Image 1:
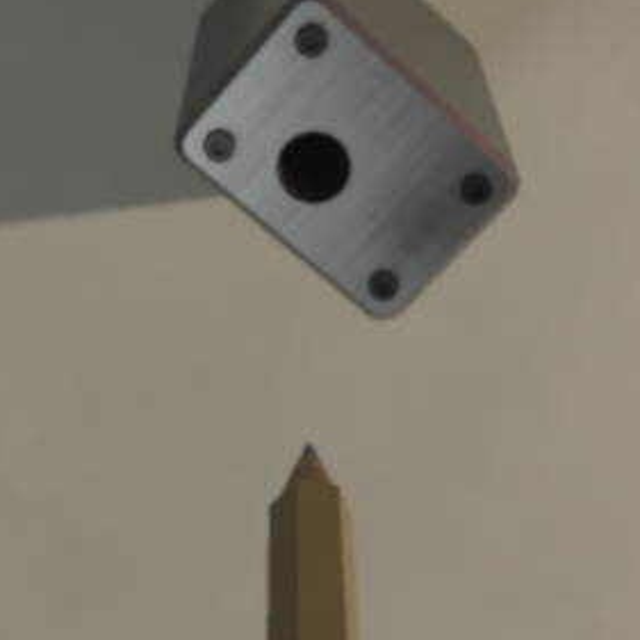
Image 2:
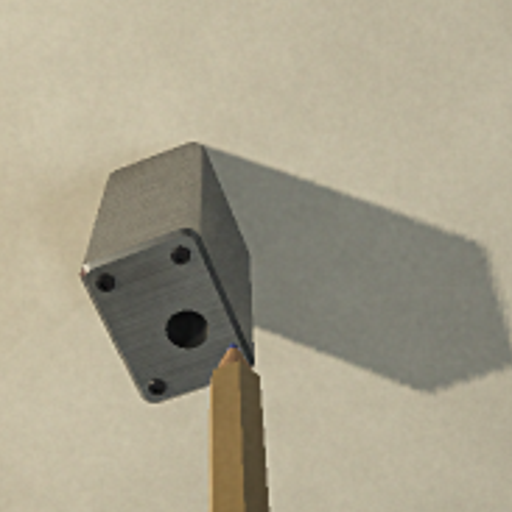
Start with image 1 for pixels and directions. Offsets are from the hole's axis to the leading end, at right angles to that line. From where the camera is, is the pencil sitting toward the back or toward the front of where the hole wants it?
back
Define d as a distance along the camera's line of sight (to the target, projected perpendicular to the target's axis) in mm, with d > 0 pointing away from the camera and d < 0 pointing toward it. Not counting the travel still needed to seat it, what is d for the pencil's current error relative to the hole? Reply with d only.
21.3
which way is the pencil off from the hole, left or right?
left
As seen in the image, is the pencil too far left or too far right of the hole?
Too far left
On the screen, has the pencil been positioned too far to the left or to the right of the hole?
It has been positioned too far to the left.
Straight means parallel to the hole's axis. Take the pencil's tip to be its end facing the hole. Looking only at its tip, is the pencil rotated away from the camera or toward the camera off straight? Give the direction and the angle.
Toward the camera, 1.8°
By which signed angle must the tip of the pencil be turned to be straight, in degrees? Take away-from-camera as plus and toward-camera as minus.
+1.8°
